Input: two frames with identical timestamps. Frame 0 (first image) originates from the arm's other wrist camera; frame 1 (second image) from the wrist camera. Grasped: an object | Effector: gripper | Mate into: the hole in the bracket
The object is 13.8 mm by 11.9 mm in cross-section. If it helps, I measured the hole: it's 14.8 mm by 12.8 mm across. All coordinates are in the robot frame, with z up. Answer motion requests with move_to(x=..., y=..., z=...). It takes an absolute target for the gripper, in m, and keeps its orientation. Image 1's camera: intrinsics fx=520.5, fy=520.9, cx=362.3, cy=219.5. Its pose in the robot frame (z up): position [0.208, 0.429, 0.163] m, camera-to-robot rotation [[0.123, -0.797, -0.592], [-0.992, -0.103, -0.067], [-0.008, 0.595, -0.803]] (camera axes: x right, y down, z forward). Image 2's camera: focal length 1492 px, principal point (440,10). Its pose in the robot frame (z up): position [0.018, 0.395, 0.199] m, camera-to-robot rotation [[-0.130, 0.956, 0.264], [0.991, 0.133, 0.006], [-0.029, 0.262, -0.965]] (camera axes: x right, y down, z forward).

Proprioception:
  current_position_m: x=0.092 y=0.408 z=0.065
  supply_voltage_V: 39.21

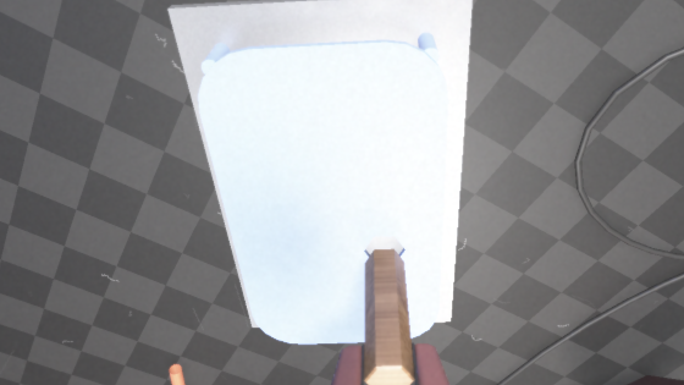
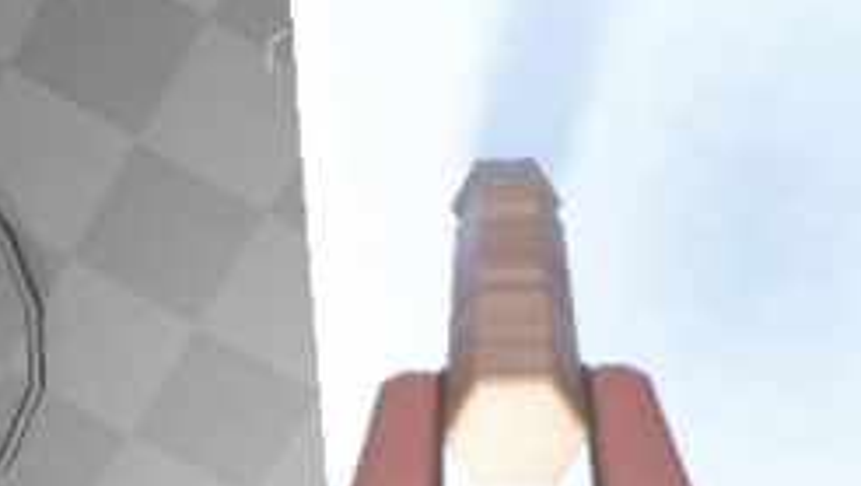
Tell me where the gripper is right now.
x=0.092 y=0.408 z=0.065

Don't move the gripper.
move_to(x=0.092, y=0.408, z=0.065)
